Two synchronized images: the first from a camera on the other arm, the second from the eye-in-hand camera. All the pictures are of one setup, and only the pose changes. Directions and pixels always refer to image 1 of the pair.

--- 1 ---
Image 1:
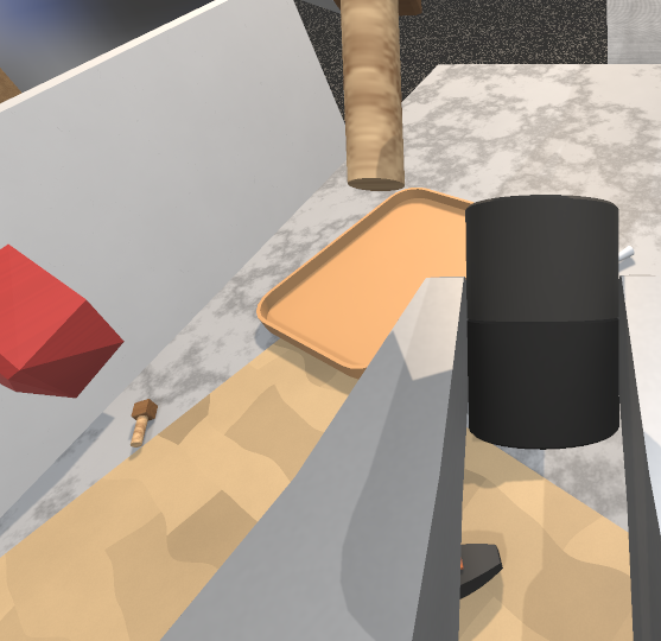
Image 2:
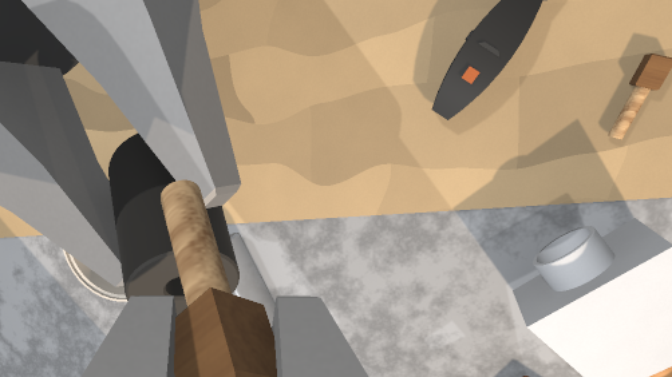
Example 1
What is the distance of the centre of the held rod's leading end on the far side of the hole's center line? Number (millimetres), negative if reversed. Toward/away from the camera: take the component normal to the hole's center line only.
-11.1
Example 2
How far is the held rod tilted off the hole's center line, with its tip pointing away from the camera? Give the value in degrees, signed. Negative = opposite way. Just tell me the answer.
-2
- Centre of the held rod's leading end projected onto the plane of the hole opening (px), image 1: (376, 187)

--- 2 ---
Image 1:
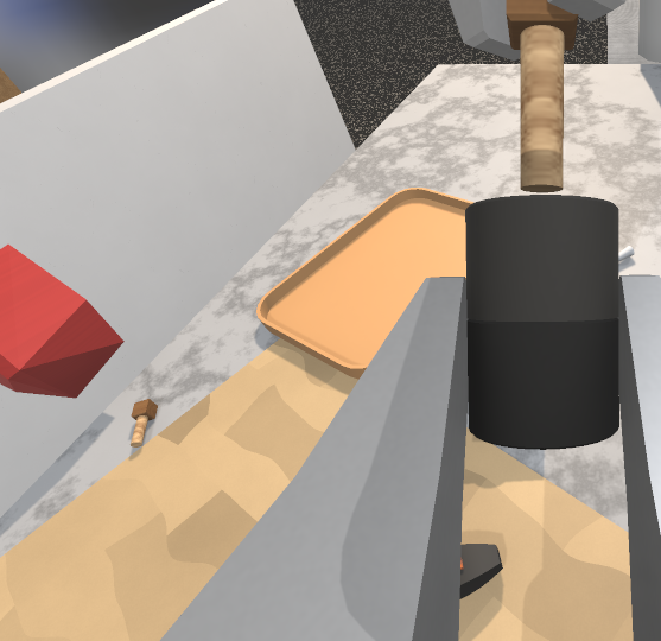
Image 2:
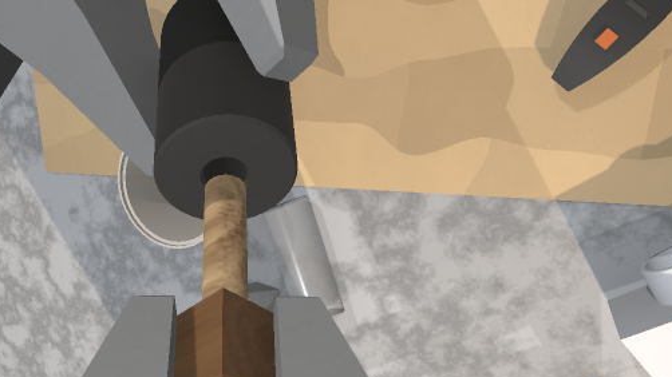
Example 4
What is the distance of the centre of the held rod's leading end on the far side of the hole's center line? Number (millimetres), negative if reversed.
-0.1
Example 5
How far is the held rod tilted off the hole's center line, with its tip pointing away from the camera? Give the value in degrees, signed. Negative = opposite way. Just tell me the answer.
1
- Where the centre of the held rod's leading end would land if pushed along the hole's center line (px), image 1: (541, 208)

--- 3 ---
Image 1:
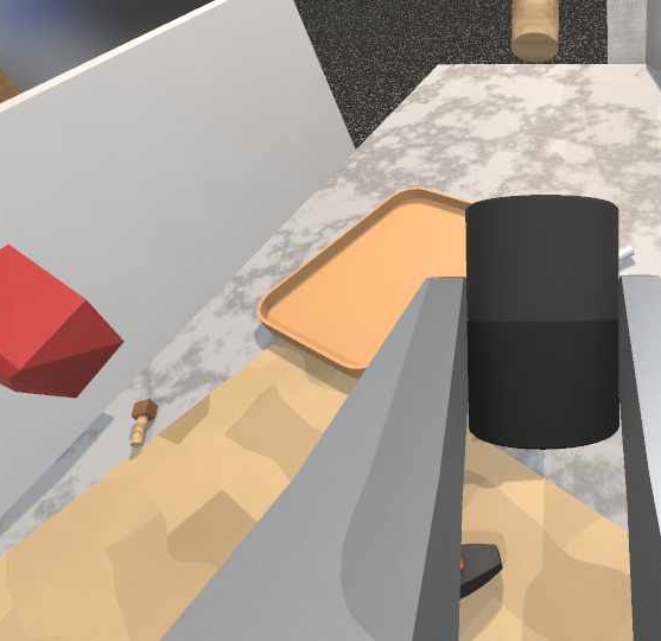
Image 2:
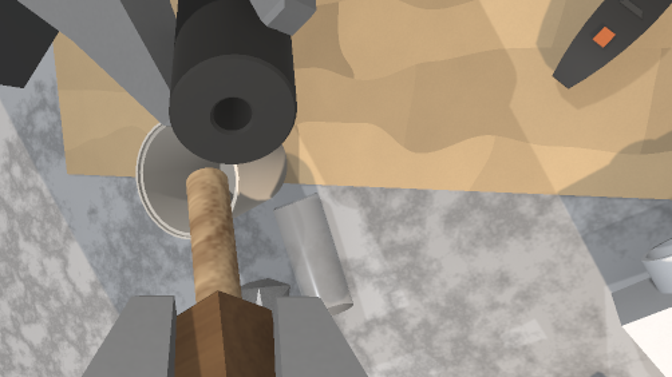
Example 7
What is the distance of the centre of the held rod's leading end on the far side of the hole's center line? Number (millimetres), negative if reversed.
-4.9
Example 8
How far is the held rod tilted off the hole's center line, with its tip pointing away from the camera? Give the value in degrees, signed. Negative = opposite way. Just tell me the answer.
-9
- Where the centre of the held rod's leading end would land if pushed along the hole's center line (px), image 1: (536, 201)

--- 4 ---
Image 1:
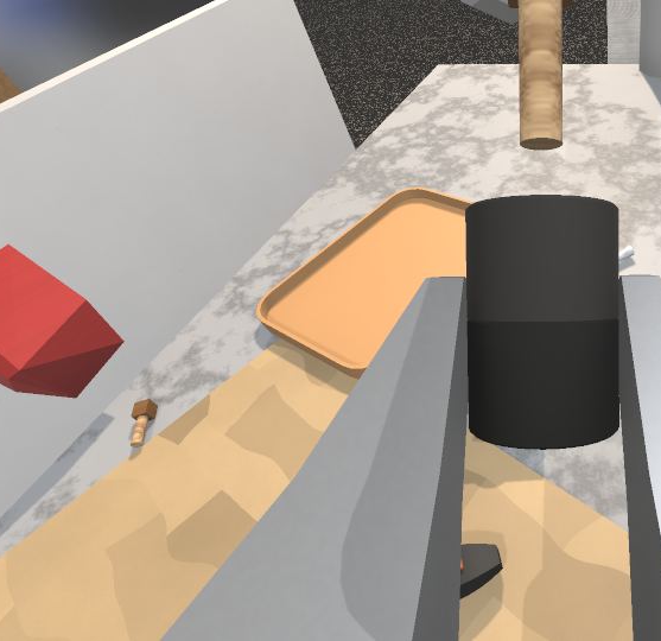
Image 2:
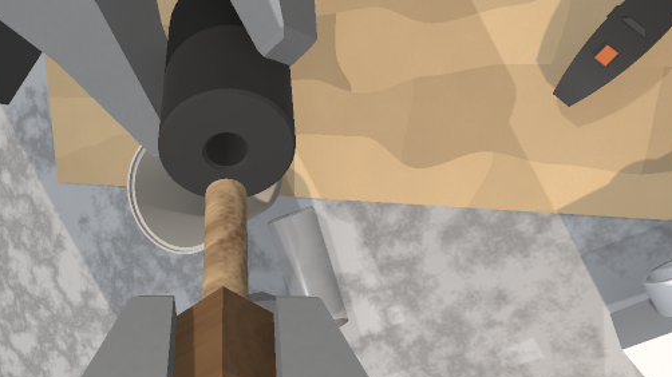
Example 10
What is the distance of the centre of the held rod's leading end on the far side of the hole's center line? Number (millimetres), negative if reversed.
0.0
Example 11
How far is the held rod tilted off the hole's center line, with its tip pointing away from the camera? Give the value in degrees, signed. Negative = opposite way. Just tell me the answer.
0
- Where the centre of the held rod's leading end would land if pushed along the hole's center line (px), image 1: (541, 208)
